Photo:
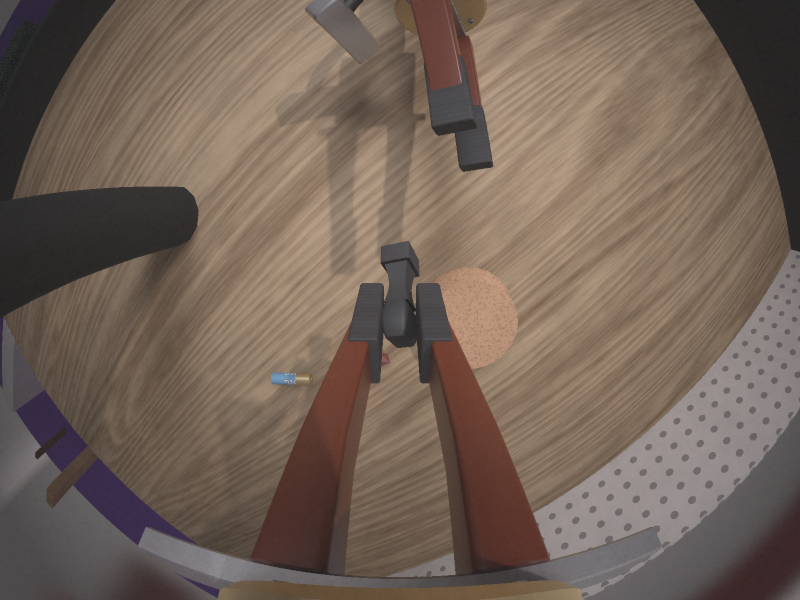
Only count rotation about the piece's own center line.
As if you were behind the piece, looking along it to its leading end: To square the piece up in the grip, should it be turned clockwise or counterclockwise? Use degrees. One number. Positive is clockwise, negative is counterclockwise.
18.8
